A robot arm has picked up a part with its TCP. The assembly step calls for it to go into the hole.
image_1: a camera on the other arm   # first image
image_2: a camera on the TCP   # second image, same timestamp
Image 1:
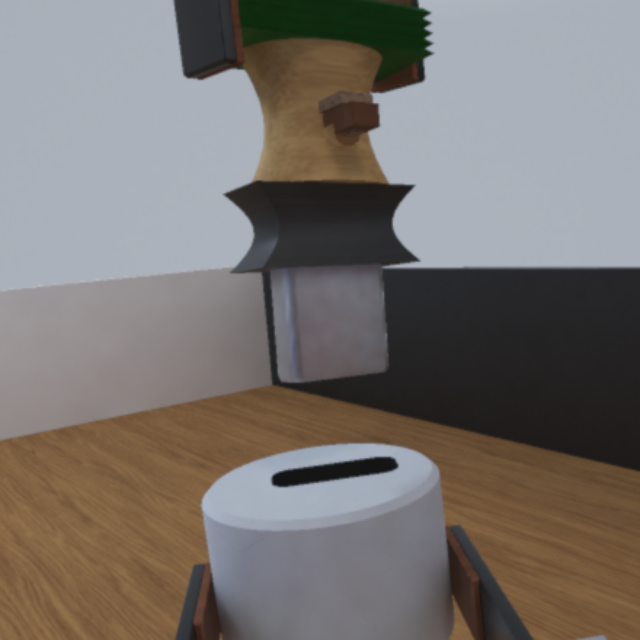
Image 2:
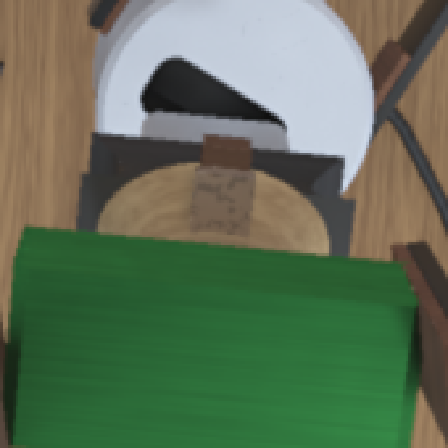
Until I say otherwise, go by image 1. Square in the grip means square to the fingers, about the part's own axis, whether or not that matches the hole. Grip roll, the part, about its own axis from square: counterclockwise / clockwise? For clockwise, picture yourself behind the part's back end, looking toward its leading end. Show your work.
Across its leading end, its midline runs from [287, 382] to [379, 370]
Square in the fingers, that would run from [294, 382] to [372, 370]
So it's rolled about 13° clockwise
Answer: clockwise
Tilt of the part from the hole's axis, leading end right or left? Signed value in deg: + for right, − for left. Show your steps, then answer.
Leading end at [335, 376]
50 mm back along its center line: [320, 176]
If it were straight, that would be at [310, 174]
The difference has a component of 10.2 px right
At about 4.08 px/mm, that's 10.2 / 4.08 = 2.5 mm
Its back end leans asin(2.5 / 50) = 3° that way, so its leading end points left
Answer: -3
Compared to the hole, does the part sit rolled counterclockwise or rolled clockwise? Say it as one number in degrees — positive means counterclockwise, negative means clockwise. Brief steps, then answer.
Across its leading end, its midline runs from [287, 382] to [379, 370]
Matched to the hole, that would run from [281, 380] to [388, 371]
So it's rolled about 27° counterclockwise
Answer: 27
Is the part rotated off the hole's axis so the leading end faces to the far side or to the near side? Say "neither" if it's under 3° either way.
near side
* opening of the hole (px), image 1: [334, 471]
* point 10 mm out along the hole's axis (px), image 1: [329, 433]
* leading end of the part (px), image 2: [213, 142]
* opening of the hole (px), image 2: [214, 116]
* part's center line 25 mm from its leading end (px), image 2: [213, 191]
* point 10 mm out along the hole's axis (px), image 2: [218, 129]
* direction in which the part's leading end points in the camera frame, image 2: [0.00, -0.17, 0.99]
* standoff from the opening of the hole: 24.6 mm
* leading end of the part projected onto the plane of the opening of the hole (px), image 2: [202, 108]
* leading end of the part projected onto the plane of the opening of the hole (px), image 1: [346, 469]
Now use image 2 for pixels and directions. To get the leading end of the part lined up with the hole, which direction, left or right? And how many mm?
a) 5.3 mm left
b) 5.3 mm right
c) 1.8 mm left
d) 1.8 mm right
d
